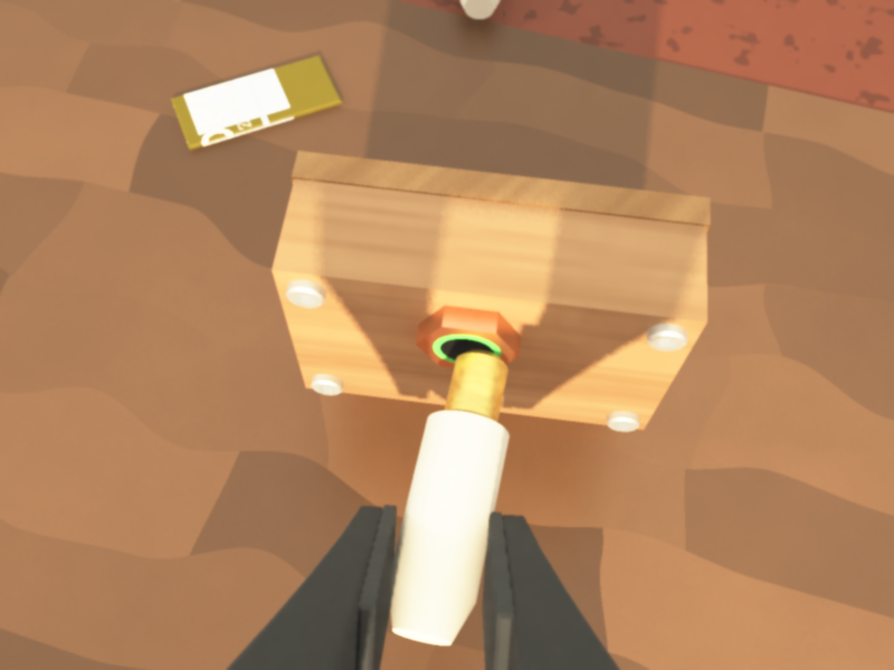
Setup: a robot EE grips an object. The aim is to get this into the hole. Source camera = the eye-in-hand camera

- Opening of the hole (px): [467, 350]
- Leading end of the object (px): [483, 358]
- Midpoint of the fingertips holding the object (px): [439, 556]
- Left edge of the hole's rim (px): [439, 347]
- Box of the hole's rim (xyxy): [440, 338, 494, 362]
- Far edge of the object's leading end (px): [482, 366]
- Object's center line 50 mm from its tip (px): [422, 635]
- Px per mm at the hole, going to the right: 5.5
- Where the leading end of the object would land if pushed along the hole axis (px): [483, 356]
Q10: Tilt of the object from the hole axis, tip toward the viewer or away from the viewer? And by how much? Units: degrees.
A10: 0°
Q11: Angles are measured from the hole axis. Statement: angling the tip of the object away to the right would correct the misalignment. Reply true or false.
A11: false
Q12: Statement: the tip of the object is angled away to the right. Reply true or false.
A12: true
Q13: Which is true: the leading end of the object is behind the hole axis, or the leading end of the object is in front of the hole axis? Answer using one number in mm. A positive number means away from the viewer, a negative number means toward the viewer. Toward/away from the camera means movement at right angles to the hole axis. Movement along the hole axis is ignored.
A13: 1.5
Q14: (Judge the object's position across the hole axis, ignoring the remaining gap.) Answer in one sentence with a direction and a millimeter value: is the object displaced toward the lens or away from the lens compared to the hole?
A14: It is displaced 1.5 mm away from the lens.
